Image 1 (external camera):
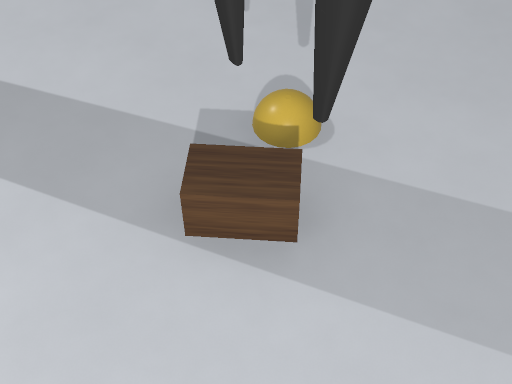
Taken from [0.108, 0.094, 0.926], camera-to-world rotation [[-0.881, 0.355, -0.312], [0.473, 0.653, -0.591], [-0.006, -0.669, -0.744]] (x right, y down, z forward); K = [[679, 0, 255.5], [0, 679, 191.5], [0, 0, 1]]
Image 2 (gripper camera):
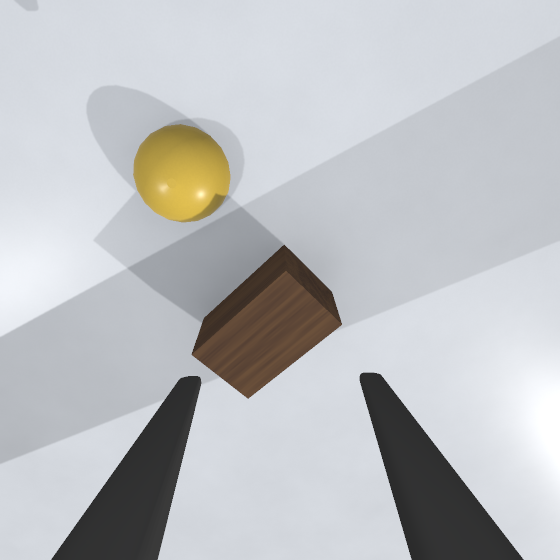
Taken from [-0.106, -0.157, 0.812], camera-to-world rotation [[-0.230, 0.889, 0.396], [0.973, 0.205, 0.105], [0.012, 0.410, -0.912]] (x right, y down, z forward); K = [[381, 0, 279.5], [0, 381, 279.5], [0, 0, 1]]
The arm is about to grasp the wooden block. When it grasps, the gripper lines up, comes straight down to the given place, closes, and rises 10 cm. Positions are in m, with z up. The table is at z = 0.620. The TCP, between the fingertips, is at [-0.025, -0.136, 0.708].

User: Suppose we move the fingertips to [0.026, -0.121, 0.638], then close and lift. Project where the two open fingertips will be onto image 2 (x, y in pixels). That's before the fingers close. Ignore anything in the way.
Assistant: [235, 376] and [331, 374]

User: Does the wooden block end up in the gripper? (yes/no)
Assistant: no

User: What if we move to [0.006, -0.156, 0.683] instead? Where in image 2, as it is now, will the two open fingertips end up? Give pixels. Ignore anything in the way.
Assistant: [154, 390] and [281, 387]

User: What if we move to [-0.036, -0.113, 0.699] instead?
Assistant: [275, 352] and [427, 349]

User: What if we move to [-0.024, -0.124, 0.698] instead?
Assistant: [238, 371] and [384, 368]

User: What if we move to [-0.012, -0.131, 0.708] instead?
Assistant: [211, 411] and [363, 408]

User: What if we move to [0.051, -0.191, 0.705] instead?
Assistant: [40, 498] and [172, 495]

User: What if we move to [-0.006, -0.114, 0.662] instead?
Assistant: [258, 356] and [371, 354]

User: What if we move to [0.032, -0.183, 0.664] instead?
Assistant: [104, 397] and [214, 395]
